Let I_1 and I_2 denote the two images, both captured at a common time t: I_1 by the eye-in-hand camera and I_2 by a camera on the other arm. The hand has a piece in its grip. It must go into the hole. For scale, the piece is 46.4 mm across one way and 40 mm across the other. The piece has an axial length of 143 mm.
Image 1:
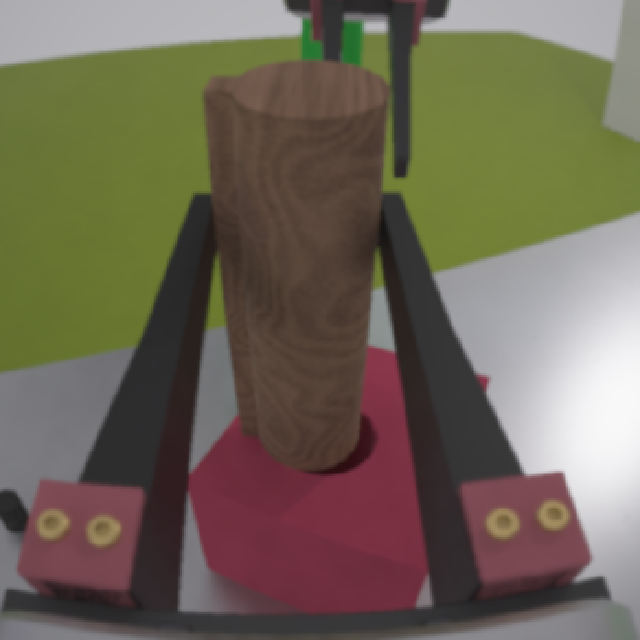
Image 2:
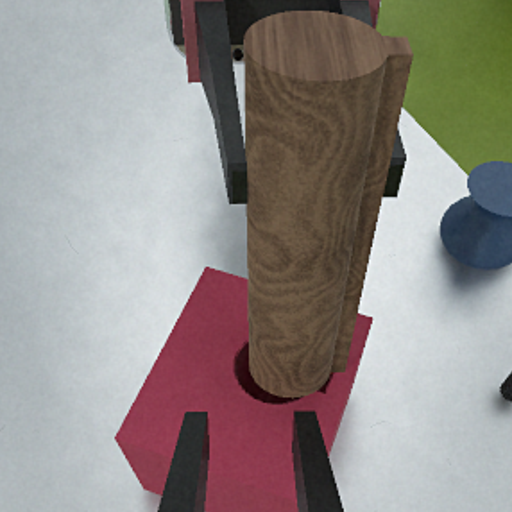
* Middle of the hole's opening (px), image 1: (325, 434)
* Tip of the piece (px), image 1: (308, 428)
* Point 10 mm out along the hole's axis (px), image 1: (325, 418)
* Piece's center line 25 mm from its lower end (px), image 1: (308, 390)
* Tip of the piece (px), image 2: (290, 364)
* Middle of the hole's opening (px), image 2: (276, 366)
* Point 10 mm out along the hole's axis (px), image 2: (277, 355)
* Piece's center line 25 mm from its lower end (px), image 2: (293, 329)
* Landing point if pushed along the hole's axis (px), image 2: (289, 366)
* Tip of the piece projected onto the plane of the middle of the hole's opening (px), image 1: (308, 433)
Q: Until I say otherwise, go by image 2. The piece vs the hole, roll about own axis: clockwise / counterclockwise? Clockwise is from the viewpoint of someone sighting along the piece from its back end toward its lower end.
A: Counterclockwise
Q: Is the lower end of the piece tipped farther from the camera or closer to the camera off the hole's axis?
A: Closer
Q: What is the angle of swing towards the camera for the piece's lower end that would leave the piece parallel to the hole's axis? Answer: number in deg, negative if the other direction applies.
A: -7
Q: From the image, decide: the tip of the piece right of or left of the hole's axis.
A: Right
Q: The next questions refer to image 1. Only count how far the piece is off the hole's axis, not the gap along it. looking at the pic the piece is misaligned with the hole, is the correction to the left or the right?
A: to the right
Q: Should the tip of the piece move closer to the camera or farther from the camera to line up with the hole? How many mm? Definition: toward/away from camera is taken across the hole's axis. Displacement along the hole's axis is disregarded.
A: 0.7 mm closer
